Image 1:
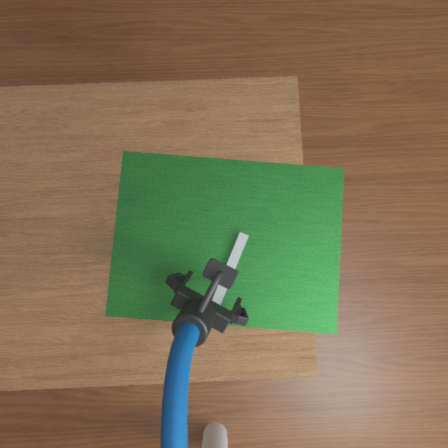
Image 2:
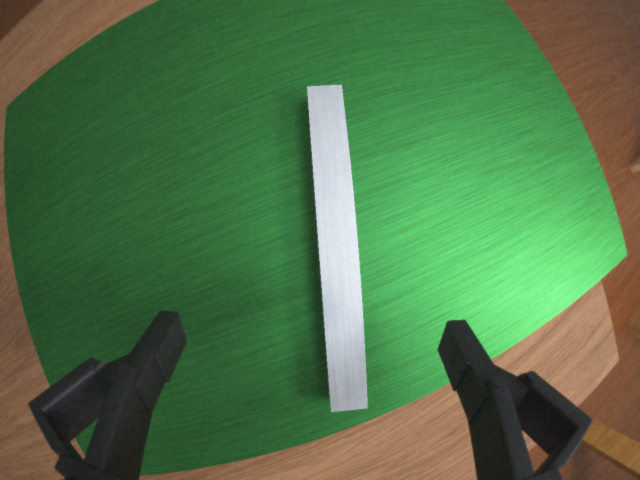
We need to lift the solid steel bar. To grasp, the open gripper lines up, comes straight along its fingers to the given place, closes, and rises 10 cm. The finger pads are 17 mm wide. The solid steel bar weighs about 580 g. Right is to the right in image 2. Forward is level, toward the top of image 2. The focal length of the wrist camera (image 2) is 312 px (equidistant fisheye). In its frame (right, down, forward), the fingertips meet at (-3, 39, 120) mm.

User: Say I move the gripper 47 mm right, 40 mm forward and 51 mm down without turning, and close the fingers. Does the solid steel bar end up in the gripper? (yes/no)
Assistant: yes
